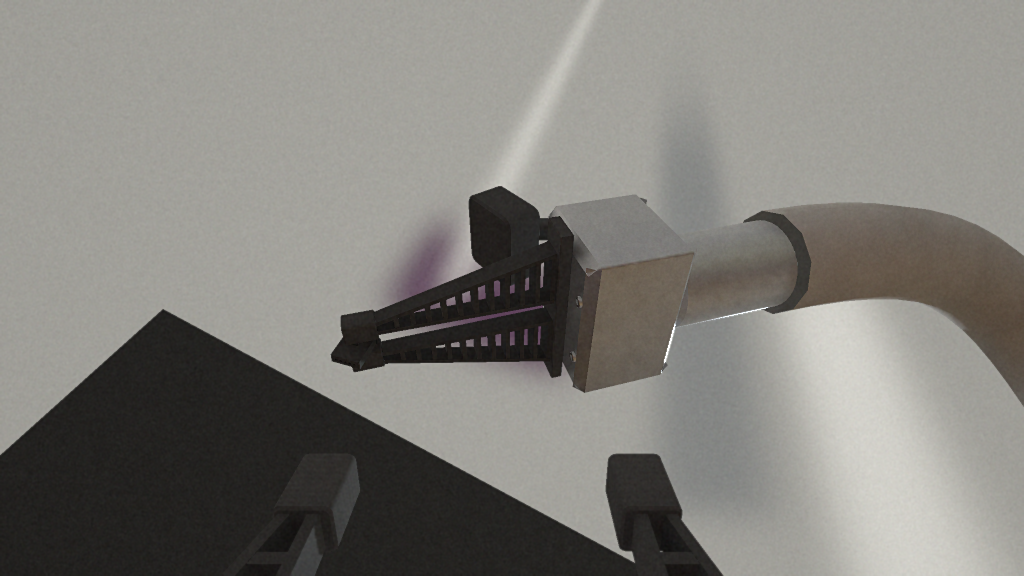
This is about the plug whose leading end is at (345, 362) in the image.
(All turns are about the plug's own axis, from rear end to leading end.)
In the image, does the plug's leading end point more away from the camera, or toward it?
toward
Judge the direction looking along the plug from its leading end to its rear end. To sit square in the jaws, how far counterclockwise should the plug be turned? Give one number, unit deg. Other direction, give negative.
8
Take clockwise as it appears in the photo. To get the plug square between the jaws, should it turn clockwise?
no
